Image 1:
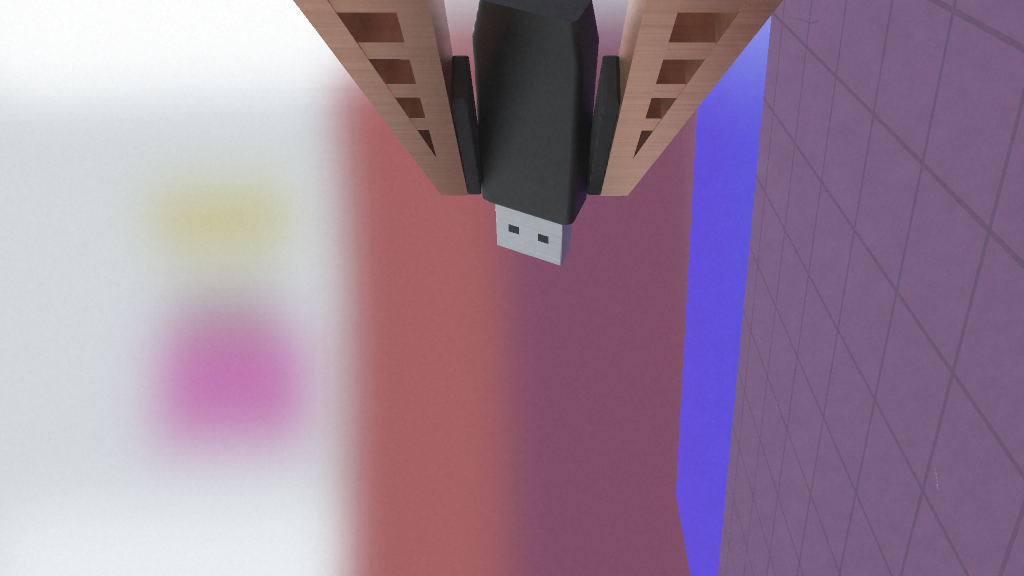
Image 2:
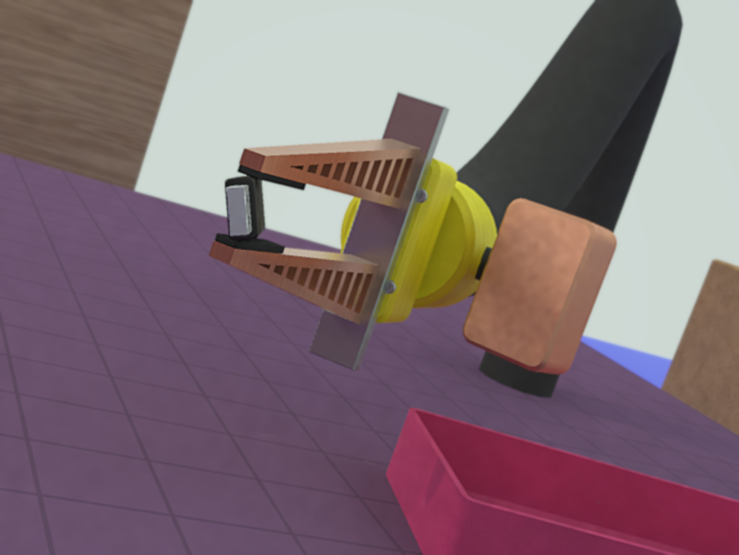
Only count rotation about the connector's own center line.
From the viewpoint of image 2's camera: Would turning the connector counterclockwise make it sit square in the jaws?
no
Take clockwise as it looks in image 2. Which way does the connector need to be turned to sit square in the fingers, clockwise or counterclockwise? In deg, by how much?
clockwise, 23°
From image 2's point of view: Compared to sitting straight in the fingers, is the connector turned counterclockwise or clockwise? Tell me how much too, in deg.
counterclockwise, 23°
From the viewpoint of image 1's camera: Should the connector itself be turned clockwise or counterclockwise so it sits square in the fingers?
counterclockwise
